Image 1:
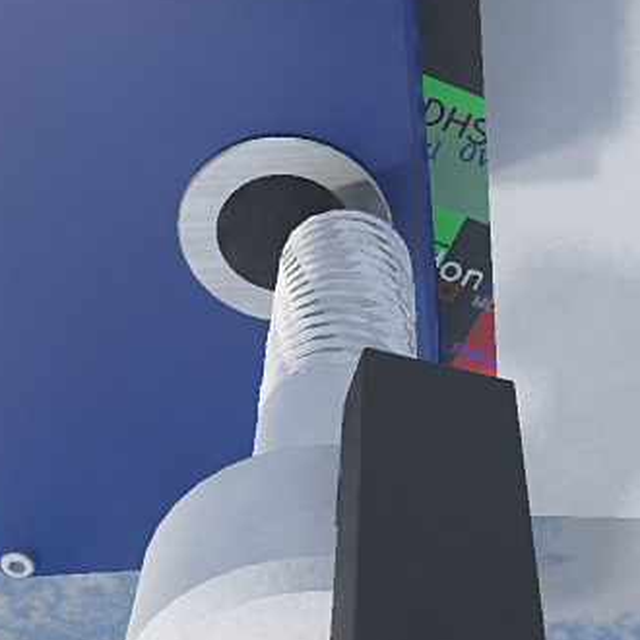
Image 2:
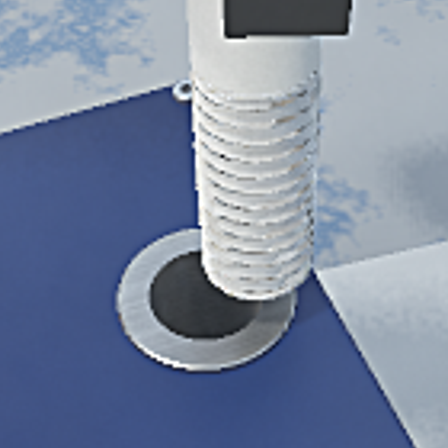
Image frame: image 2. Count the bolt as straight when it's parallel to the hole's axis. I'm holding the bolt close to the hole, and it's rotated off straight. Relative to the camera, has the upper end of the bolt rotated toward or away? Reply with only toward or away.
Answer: away

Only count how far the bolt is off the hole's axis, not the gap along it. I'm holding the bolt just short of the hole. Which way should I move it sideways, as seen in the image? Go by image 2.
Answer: Left.

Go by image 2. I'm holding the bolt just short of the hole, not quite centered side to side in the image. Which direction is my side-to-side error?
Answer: Rightward.

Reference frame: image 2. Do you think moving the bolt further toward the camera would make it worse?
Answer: No
